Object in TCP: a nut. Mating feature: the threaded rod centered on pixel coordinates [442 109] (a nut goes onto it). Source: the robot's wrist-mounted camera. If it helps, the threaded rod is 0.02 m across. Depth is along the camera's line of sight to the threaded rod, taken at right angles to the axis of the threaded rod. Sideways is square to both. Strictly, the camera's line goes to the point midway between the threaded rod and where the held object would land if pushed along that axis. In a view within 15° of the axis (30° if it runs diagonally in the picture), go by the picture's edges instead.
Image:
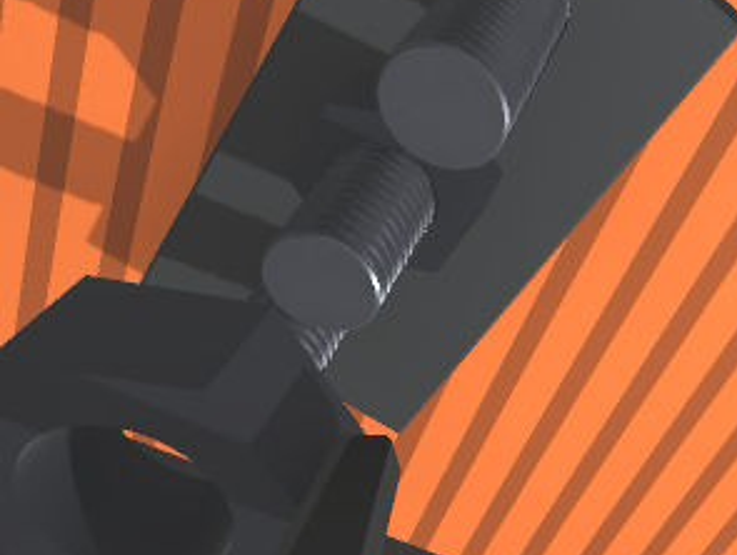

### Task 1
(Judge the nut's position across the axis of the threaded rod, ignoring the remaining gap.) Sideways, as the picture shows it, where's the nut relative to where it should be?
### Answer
Too far left
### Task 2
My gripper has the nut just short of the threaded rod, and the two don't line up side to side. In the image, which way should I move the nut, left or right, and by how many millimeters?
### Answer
Right, 2.0 mm
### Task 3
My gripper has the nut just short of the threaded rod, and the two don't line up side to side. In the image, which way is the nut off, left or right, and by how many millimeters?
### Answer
Left, 2.0 mm
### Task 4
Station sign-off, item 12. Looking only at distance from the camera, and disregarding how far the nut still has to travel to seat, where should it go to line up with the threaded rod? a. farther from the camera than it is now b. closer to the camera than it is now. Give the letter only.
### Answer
b
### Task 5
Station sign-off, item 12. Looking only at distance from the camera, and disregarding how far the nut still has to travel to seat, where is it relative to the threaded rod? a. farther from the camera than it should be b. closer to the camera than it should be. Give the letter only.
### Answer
a
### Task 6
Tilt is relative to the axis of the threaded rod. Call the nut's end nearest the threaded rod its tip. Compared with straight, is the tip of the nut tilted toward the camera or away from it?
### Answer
The tip is tilted 4.4° away from the camera.
